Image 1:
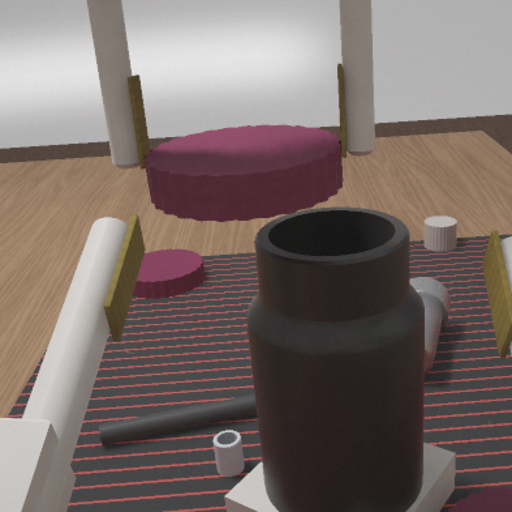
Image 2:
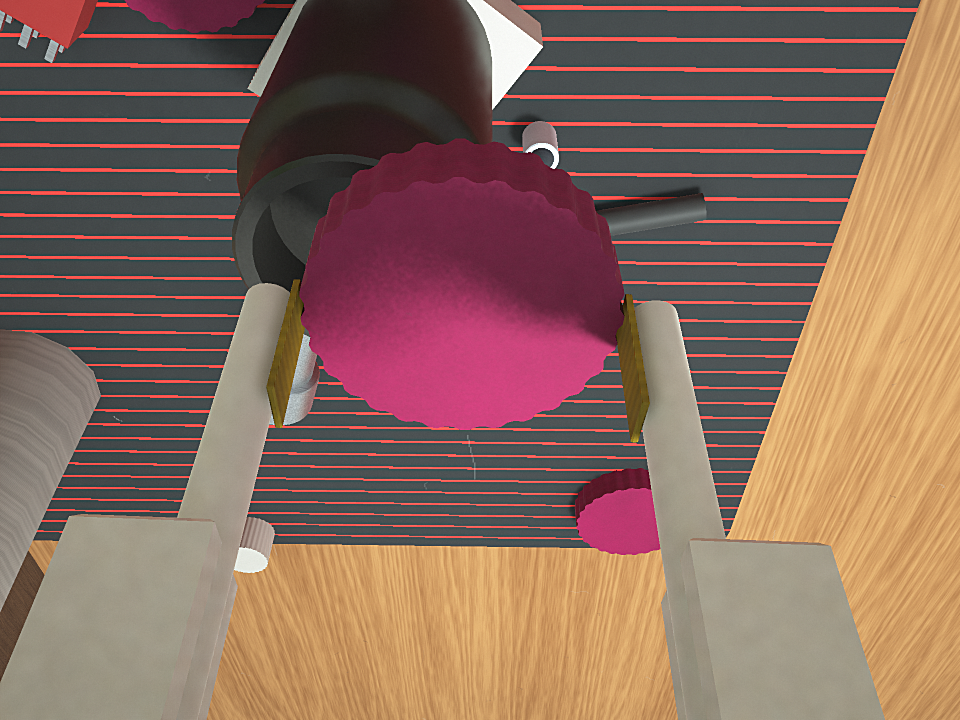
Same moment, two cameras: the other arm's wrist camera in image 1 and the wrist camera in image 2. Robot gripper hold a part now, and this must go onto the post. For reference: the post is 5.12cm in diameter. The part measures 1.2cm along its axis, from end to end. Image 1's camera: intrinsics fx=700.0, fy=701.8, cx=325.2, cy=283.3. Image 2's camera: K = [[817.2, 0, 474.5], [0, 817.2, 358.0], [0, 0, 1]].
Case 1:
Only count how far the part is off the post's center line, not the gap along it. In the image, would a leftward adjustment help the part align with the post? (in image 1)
No

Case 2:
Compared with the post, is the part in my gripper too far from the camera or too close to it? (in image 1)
It's too close to the camera.

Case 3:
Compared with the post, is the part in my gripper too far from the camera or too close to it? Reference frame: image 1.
It's too close to the camera.
